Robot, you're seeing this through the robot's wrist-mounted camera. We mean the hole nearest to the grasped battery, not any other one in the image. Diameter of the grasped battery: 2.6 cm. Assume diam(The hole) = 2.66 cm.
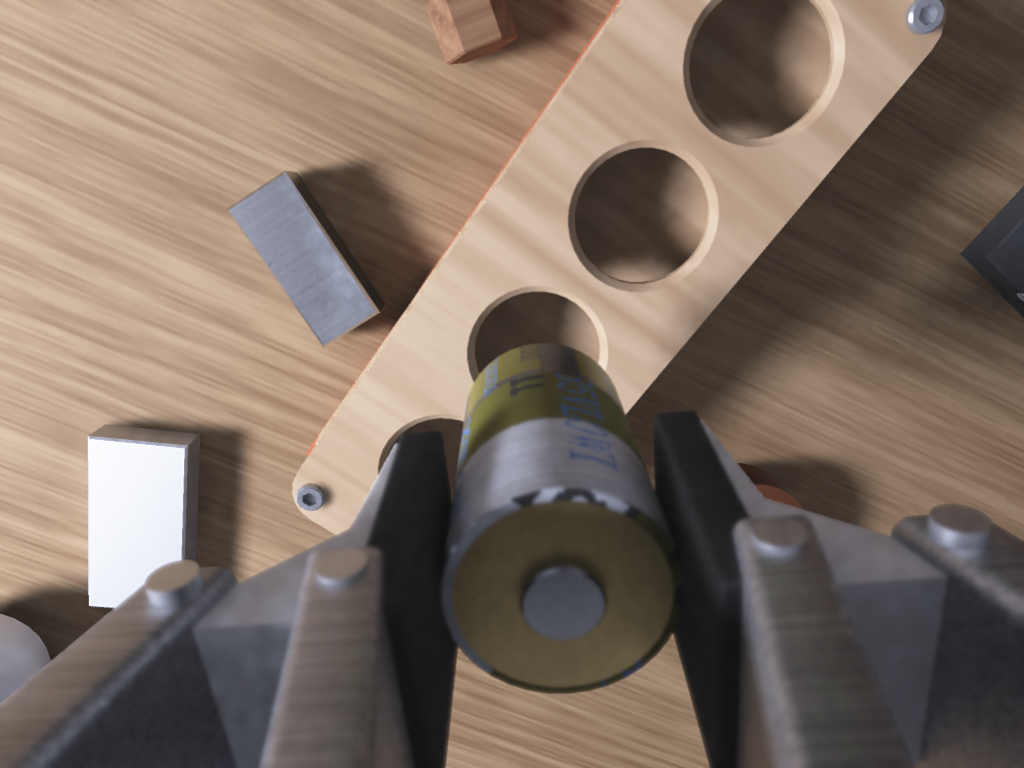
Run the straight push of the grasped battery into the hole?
Yes. It's lined up and straight, so guide it straight in.
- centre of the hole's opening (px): (537, 355)
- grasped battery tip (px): (542, 416)
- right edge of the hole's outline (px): (600, 348)
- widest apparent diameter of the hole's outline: 127 px
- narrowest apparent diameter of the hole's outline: 120 px
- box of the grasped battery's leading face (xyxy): [465, 342, 620, 485]
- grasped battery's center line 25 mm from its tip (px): (550, 486)
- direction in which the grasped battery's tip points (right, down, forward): [0.00, -0.35, 0.94]
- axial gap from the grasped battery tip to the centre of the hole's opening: 33.0 mm
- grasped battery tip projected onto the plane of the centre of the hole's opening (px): (536, 355)
